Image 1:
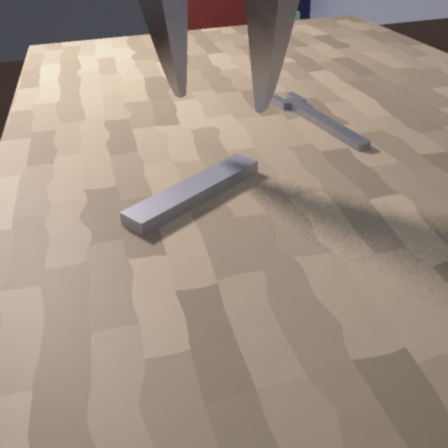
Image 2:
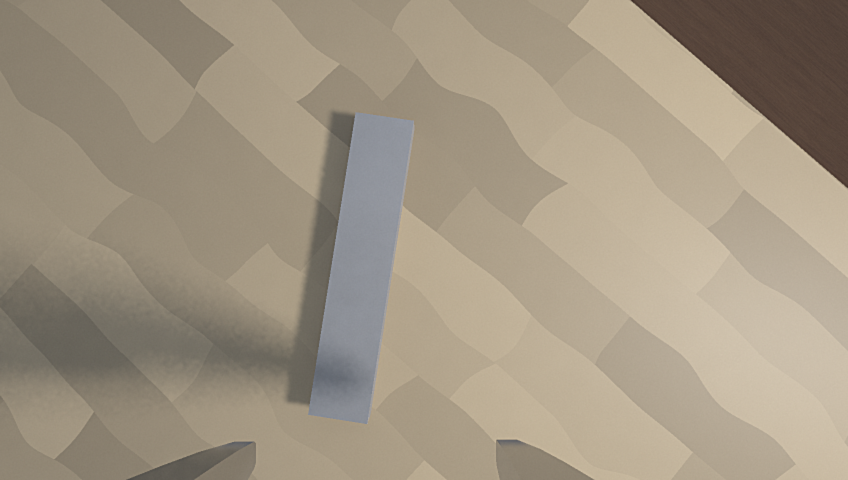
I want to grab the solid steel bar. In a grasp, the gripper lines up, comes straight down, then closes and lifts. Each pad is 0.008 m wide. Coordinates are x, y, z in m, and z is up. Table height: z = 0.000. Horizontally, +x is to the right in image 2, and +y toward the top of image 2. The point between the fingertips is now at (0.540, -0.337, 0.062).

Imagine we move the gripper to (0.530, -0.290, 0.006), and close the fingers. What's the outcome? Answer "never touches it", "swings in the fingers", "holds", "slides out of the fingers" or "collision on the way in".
holds
